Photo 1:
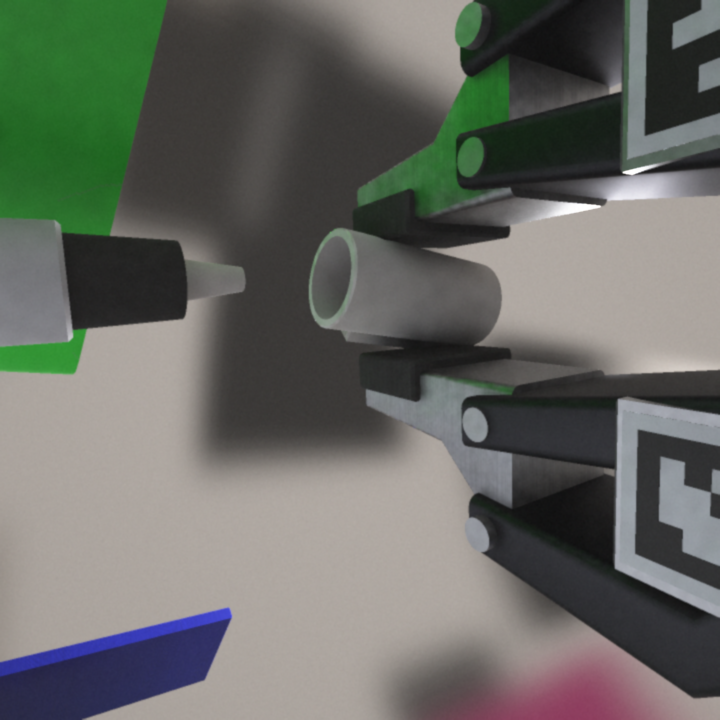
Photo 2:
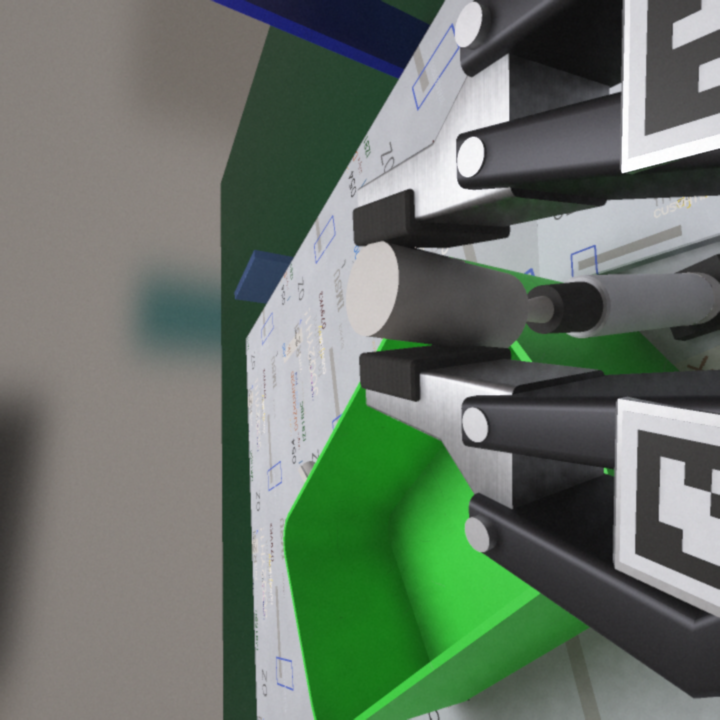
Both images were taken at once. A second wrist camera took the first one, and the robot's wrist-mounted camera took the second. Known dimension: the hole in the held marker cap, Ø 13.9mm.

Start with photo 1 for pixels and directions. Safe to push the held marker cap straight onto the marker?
No. Tilt the held marker cap's rear end 10 degrees toward the top of the picture, pivoting on its leading end. Shift the held marker cap 6 mm to the far side. Then push it straight on.
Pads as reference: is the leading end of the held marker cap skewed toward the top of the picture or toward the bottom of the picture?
up
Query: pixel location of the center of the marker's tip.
(241, 279)
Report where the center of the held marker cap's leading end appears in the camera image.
(330, 278)
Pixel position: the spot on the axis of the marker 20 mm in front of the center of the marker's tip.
(347, 277)
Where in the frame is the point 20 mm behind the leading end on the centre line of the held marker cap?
(424, 296)
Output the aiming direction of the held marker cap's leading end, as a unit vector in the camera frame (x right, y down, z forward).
[-0.85, -0.09, -0.52]
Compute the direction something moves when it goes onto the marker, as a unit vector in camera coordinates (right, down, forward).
[-0.85, 0.10, -0.51]
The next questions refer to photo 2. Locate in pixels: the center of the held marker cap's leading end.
(496, 312)
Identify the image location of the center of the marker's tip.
(514, 311)
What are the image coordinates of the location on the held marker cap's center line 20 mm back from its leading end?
(422, 298)
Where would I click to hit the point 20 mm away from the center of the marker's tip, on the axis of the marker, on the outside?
(450, 316)
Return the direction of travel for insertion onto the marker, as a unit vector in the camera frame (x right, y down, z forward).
[0.85, -0.10, 0.51]
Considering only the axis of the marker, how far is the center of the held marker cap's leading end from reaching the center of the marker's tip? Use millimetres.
13 mm
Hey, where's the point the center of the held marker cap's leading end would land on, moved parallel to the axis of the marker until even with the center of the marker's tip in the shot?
(537, 309)
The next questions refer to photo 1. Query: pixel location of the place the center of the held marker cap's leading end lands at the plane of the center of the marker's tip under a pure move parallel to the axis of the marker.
(254, 279)
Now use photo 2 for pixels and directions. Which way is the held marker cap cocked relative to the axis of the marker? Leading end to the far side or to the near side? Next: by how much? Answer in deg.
far side, 1 degree
